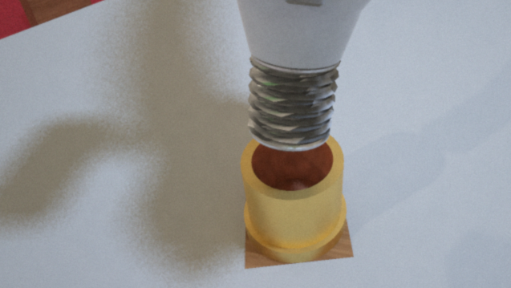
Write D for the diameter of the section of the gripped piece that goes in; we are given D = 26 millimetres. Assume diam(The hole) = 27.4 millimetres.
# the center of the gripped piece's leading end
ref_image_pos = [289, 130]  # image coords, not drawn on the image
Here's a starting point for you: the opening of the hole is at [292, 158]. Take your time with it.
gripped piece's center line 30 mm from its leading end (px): [297, 37]
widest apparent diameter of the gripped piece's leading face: 76 px
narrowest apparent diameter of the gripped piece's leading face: 38 px
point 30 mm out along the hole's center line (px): [288, 87]
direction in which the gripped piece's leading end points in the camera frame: [-0.11, 0.87, 0.47]
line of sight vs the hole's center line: 43.2°
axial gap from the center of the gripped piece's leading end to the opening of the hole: 14 mm
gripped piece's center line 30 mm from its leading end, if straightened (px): [284, 47]
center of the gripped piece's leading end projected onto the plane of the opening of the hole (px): [291, 162]
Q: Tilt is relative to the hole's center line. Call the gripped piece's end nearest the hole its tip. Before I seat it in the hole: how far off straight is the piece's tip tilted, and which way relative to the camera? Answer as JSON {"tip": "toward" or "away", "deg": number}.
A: {"tip": "toward", "deg": 12.9}
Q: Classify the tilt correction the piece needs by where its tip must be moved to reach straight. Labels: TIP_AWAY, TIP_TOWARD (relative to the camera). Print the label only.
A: TIP_AWAY
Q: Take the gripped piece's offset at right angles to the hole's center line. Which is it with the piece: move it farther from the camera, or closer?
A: Move it farther from the camera, 2 mm.
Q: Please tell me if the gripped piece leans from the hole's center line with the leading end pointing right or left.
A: left
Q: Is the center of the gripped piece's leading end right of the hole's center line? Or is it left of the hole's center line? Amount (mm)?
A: 0 mm
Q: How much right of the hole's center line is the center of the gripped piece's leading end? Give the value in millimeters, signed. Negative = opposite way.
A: 0
